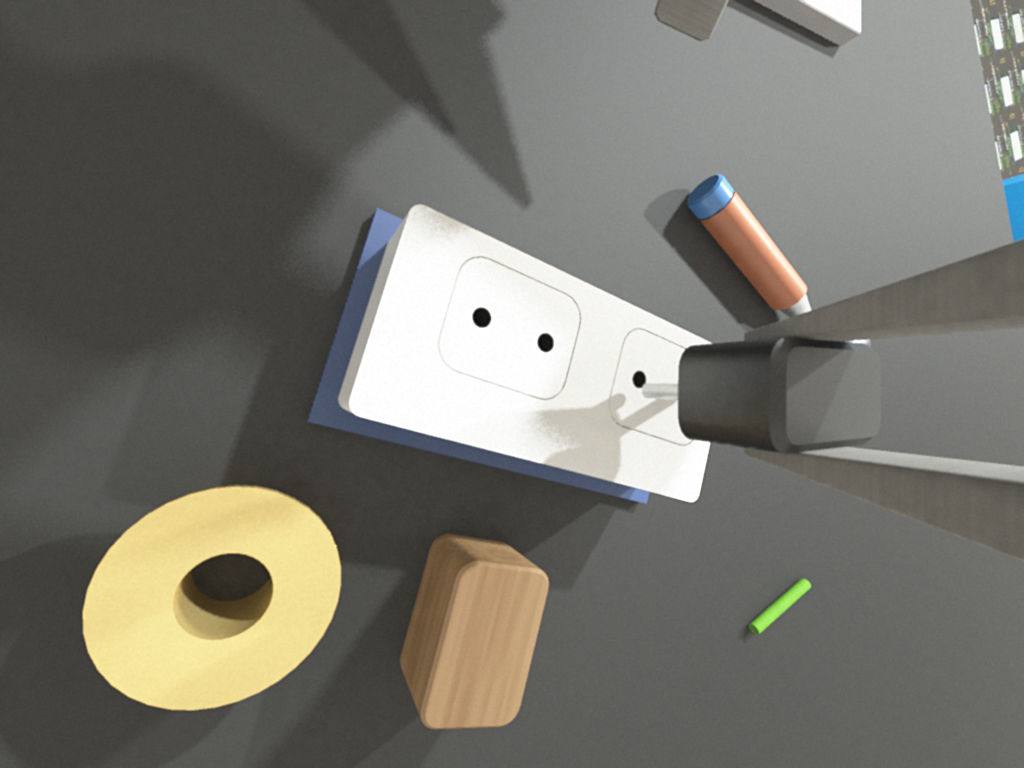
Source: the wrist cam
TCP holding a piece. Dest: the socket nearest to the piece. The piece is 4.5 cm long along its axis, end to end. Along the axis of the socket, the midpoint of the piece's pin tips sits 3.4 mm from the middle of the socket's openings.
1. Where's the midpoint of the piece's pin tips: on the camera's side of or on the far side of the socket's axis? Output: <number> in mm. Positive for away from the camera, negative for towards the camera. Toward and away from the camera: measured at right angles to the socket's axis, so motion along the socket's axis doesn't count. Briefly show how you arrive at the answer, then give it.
Leading end at [670, 390], socket at [662, 388]
Gap along the axis ≈ 3.4 mm
Pushed straight in, it lands at [661, 390]
Its miss has a component of 0.9 px towards the camera
Scale that way ≈ 2.49 px/mm
Offset = 0.9 / 2.49 = 0.4 mm
So: -0.4
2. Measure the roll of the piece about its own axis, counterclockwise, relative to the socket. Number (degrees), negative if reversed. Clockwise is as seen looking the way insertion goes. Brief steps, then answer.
Across its leading end, its midline runs from [670, 397] to [670, 383]
Matched to the socket, that would run from [668, 397] to [671, 383]
So it's rolled about 17° counterclockwise
So: 17
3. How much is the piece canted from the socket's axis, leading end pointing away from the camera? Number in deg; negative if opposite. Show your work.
Leading end at [670, 390]
30 mm back along its center line: [767, 393]
If it were straight, that would be at [764, 392]
The difference has a component of 3.0 px away from the camera
At about 2.76 px/mm, that's 3.0 / 2.76 = 1.1 mm
Its rear end leans asin(1.1 / 30) = 2° that way, so its leading end points towards the camera
So: -2
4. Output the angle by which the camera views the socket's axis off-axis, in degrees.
44 degrees
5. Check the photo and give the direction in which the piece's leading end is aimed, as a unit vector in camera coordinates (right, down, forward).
[-0.47, -0.01, 0.88]
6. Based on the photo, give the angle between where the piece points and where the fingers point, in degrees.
2 degrees
